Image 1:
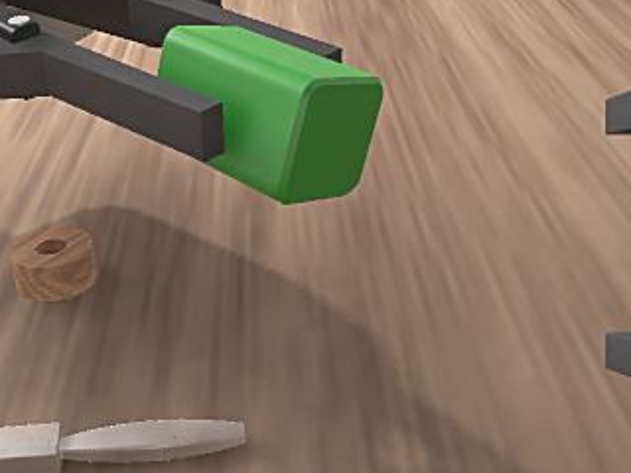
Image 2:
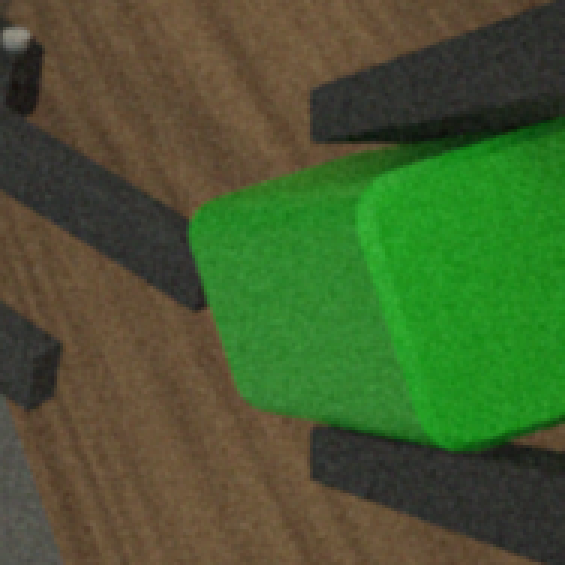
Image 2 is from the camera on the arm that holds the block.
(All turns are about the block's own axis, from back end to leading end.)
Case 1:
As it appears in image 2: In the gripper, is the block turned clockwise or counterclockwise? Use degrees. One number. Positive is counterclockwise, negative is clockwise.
18
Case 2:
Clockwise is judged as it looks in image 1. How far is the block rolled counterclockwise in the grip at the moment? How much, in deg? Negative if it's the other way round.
-18
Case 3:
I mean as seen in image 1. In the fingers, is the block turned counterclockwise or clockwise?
clockwise
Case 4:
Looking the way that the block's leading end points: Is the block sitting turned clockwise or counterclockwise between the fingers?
counterclockwise
